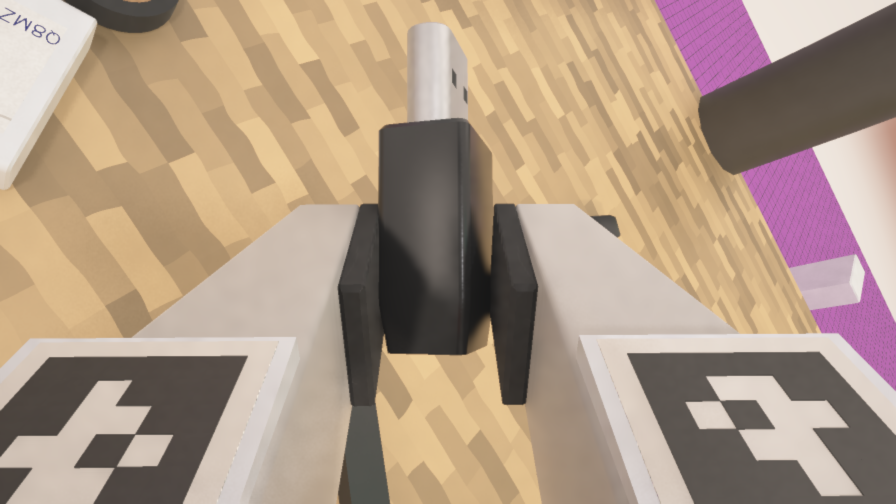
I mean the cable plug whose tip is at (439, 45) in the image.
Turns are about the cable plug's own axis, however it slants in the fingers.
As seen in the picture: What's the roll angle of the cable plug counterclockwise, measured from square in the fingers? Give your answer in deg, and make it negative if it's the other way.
16
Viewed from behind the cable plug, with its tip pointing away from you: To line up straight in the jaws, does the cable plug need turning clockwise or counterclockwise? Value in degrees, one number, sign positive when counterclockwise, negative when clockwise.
-16
